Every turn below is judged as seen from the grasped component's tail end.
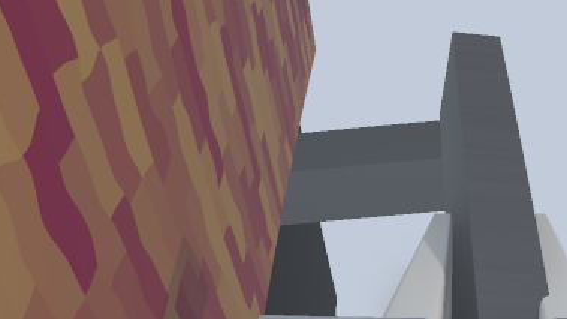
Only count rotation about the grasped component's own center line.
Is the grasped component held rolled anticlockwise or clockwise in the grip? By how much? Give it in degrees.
10 degrees clockwise
